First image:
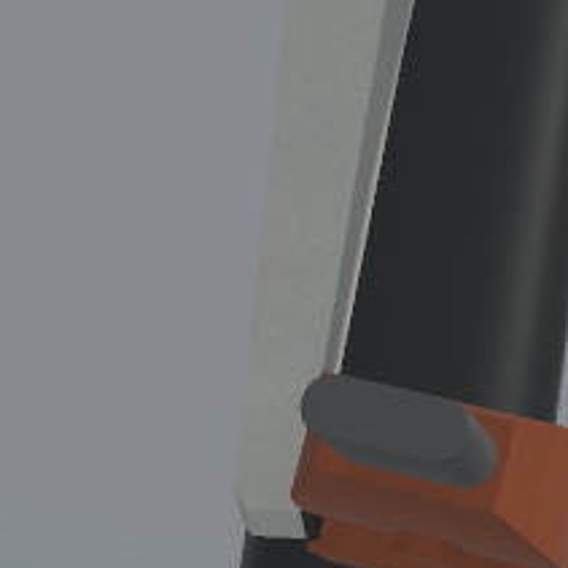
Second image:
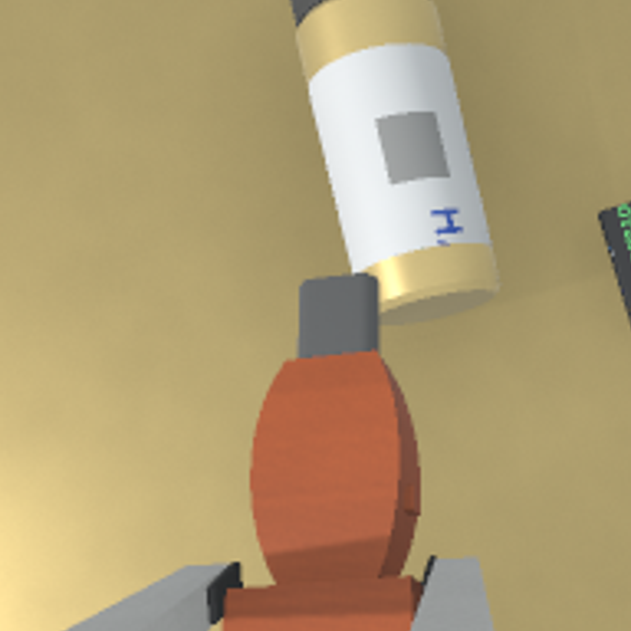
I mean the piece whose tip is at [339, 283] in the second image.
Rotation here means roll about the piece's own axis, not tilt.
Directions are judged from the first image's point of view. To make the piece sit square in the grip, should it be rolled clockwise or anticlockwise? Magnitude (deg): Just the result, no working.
10° anticlockwise
